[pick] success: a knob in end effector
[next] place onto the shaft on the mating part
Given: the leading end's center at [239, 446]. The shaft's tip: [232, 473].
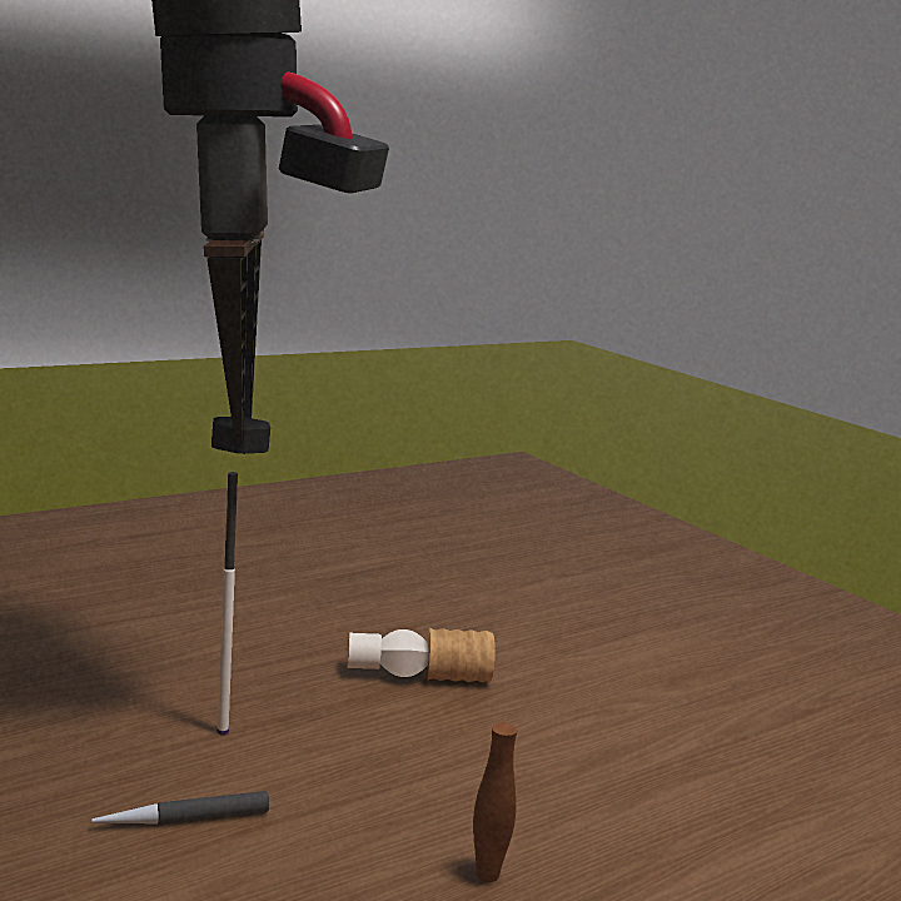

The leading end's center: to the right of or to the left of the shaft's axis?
right
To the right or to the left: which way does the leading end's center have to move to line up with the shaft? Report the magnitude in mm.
left, 3.2 mm
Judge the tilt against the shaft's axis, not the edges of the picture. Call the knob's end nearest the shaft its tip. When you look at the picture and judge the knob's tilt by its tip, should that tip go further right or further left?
The tip should go further right.
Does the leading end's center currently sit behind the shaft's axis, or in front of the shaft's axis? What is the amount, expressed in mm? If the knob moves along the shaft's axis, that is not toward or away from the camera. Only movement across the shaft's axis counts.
Hard to tell from this view: somewhere between 6.0 mm in front and 4.0 mm behind. I'd look again from closer, or from another side.
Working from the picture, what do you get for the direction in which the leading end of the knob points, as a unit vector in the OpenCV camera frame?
[-0.13, 0.97, 0.22]
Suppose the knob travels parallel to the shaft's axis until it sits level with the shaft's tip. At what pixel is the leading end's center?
[238, 475]
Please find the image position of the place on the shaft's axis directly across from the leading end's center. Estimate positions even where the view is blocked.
[234, 444]
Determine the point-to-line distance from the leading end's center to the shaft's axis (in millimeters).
5.2 mm
